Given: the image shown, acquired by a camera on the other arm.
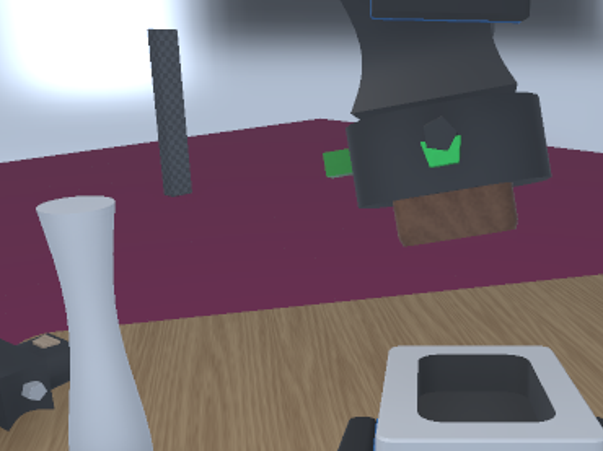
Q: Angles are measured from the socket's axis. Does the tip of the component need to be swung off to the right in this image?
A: No.
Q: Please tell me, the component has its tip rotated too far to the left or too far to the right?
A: Too far to the right.
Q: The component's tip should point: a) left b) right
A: a
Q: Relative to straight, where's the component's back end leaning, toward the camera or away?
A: It's leaning away from the camera.
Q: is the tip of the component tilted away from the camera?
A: no
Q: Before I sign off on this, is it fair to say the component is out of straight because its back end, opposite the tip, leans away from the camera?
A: Yes
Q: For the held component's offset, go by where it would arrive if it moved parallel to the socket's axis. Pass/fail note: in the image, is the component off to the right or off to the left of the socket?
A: Off to the left
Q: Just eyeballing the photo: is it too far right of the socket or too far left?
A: It's too far left.
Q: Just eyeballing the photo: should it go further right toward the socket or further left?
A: It should go further right.
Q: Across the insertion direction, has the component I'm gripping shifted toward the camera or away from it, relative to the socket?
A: It has shifted away from the camera.
